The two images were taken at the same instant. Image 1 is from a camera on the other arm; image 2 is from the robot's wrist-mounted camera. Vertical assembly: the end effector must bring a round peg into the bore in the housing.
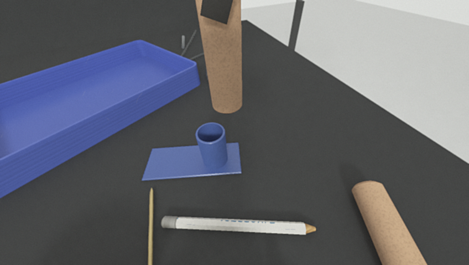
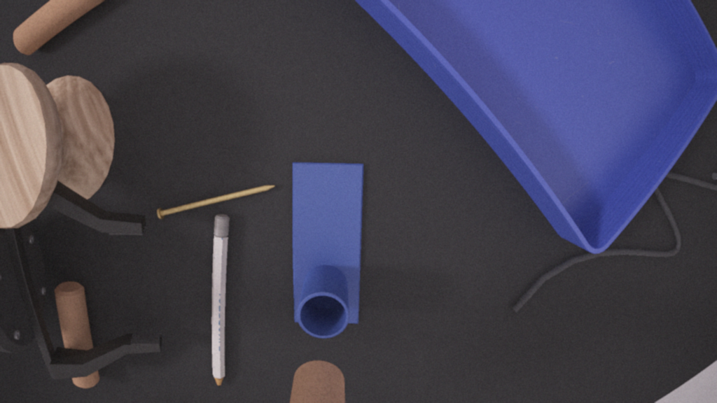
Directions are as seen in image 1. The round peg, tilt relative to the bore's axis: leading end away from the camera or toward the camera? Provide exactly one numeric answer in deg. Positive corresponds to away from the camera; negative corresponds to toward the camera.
0

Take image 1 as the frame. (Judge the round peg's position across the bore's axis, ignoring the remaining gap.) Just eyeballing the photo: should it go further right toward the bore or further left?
It should go further left.

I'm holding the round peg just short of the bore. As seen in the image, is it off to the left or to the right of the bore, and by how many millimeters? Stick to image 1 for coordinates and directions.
To the right, 15.1 mm
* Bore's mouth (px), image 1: (210, 132)
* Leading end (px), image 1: (227, 106)
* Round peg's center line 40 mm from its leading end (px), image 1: (222, 43)
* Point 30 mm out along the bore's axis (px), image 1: (203, 100)
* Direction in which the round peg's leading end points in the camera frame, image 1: [0.04, 0.69, 0.72]
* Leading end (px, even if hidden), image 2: (319, 377)
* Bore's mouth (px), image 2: (323, 316)
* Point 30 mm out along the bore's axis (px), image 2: (320, 353)
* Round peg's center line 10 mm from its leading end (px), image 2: (318, 393)
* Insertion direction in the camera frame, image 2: [-0.05, -0.18, 0.98]
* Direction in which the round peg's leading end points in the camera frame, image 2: [-0.05, -0.18, 0.98]
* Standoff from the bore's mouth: 25.0 mm
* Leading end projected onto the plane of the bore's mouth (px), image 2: (321, 345)
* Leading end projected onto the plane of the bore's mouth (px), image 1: (229, 131)

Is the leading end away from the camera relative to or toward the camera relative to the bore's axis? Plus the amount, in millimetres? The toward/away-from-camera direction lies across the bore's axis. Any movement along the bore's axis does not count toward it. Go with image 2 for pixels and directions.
Away, 15.2 mm

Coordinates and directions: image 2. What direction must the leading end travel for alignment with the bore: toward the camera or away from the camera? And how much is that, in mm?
Toward, 15.2 mm
